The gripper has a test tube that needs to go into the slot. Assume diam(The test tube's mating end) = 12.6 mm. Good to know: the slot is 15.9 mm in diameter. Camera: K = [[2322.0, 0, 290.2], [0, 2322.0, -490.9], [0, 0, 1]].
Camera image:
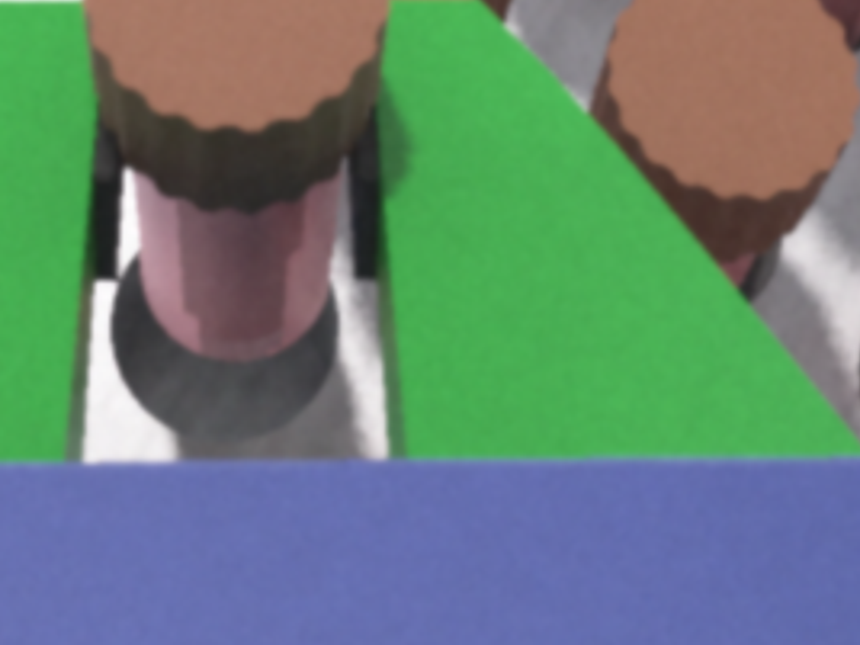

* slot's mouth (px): [224, 322]
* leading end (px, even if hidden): [236, 268]
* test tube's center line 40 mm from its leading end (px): [236, 21]
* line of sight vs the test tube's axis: 18°
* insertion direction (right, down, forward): [-0.02, 0.59, 0.81]
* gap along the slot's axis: 0.74 cm
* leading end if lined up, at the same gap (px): [224, 288]
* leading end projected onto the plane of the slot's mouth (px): [236, 303]
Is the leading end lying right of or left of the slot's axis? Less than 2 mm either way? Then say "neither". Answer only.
neither
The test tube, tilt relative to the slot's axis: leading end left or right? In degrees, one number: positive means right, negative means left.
0
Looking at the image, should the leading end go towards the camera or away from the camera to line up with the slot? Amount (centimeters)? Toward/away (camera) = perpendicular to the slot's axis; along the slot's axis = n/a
towards, 0.13 cm
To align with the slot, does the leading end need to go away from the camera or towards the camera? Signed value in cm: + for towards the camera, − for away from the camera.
0.13
